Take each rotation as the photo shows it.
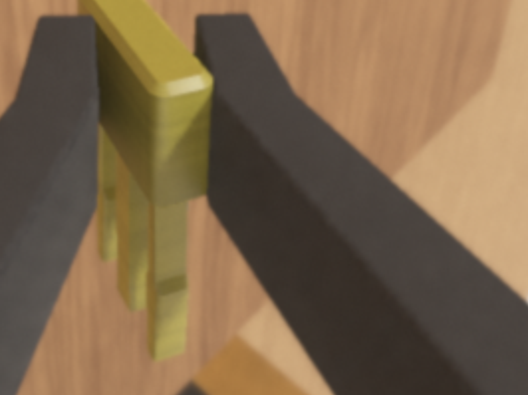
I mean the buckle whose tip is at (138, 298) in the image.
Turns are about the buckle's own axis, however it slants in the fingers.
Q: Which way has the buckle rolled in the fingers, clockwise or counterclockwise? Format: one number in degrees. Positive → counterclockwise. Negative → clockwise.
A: 19
